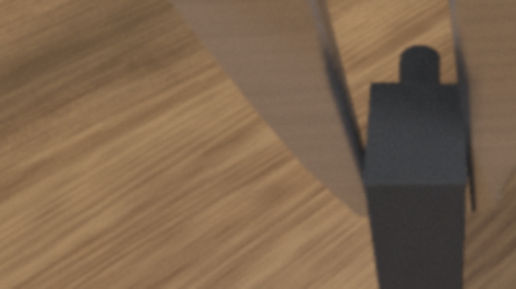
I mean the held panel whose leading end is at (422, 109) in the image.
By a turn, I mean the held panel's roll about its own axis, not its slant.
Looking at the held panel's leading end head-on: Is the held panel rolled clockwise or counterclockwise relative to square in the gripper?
counterclockwise
